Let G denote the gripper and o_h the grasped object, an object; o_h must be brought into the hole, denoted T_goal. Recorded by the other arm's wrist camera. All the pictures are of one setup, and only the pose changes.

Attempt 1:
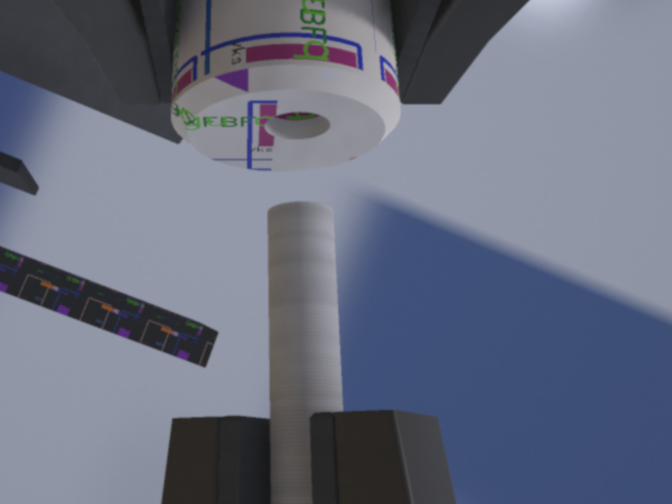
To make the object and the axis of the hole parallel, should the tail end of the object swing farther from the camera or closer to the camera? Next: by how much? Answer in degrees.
0 deg
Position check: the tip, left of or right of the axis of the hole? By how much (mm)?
0 mm
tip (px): (300, 212)
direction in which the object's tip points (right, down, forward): [0.00, -0.91, 0.40]

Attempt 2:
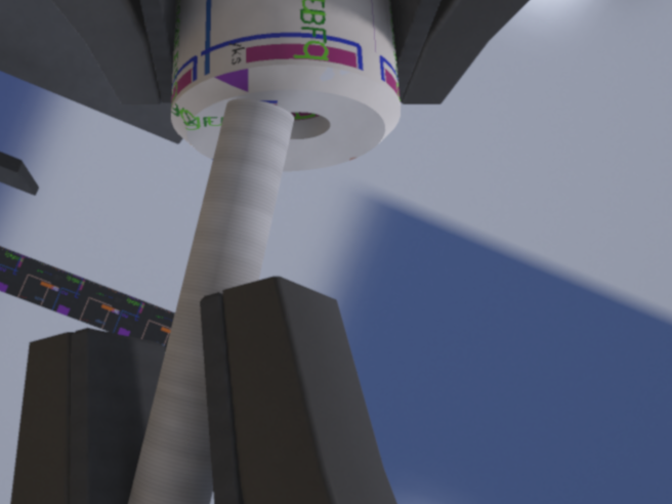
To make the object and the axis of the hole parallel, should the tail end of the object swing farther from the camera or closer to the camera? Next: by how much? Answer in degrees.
7 deg closer
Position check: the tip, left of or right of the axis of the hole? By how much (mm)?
4 mm left
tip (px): (260, 112)
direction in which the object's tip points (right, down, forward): [0.22, -0.94, 0.27]

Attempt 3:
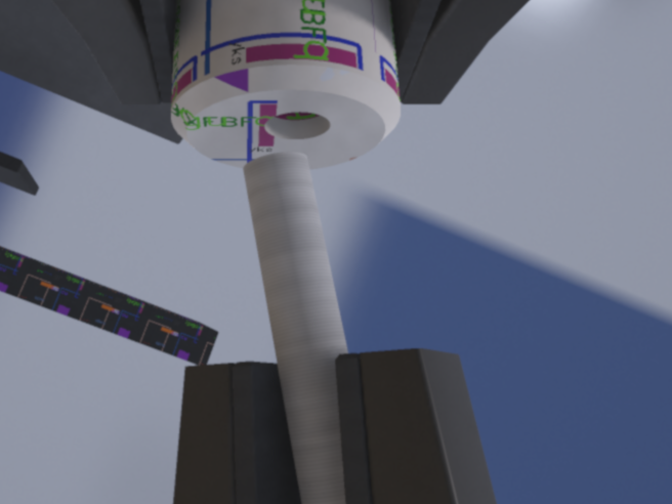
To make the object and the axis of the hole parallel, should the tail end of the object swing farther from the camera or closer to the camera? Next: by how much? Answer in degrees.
4 deg closer
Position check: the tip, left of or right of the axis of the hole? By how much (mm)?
3 mm left
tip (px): (275, 163)
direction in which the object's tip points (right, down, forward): [-0.17, -0.92, 0.35]

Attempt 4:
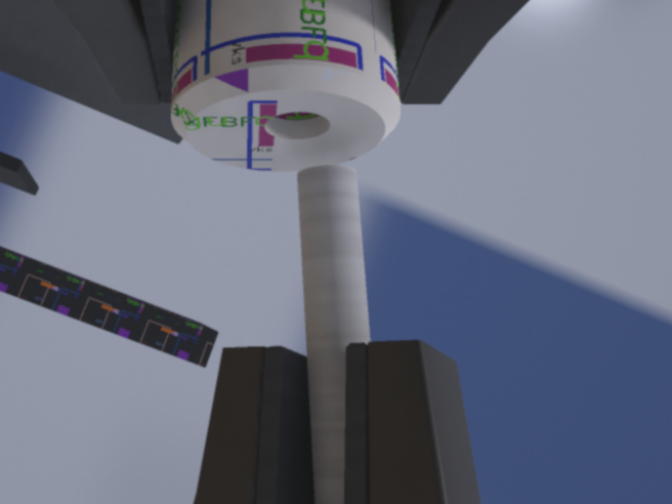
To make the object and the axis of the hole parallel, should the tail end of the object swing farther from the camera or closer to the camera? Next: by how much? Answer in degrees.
6 deg closer
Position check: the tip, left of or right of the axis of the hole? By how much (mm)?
3 mm right
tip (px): (326, 173)
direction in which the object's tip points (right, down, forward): [-0.03, -0.95, 0.31]

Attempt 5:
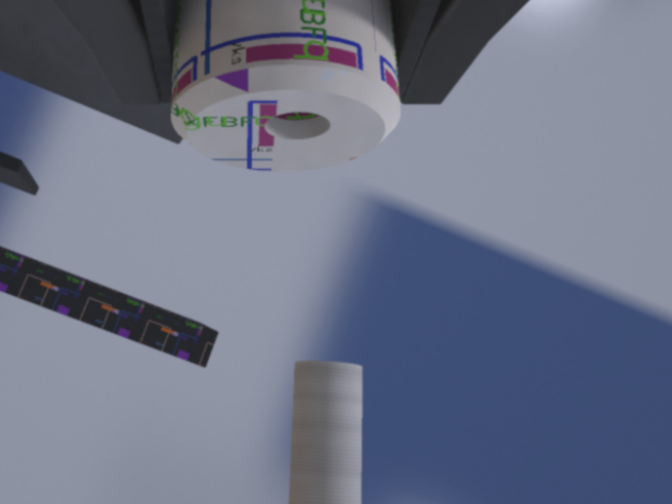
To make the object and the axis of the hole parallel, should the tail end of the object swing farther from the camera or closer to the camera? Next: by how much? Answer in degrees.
1 deg closer
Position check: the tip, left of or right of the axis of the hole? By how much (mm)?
3 mm right
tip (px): (328, 365)
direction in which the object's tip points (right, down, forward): [0.07, -0.92, 0.38]
